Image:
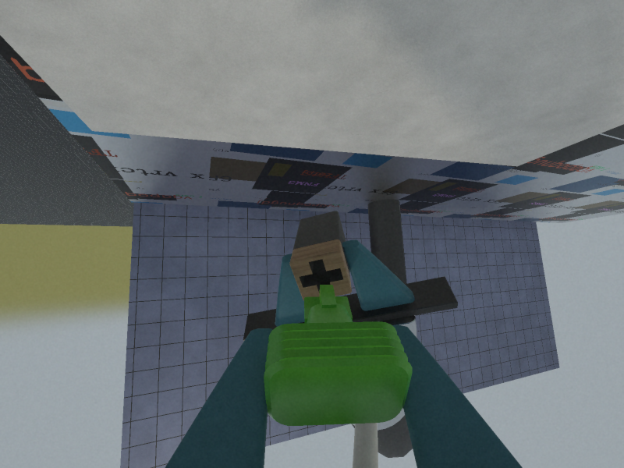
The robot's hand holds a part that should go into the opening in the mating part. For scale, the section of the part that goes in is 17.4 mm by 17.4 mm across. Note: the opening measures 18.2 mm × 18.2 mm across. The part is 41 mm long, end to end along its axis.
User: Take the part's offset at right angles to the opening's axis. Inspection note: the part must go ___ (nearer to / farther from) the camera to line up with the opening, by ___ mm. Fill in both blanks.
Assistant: Nearer to, 5 mm

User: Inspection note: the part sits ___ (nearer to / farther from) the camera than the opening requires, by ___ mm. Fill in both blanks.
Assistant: Farther from, 5 mm

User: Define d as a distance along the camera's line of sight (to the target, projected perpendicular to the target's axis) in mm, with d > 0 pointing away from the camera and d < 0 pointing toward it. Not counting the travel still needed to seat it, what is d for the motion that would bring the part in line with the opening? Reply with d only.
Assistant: -5

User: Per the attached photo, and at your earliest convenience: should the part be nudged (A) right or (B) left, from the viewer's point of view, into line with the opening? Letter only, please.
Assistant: B

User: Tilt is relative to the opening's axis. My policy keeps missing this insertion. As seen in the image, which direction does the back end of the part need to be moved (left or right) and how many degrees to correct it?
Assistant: Left, 6 degrees

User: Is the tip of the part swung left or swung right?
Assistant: It's swung left.

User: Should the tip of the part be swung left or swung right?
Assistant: It should be swung right.

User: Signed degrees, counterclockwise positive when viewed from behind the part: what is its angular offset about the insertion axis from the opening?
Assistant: -17

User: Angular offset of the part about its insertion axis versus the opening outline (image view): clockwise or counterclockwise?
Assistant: clockwise

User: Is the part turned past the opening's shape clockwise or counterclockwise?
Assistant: clockwise
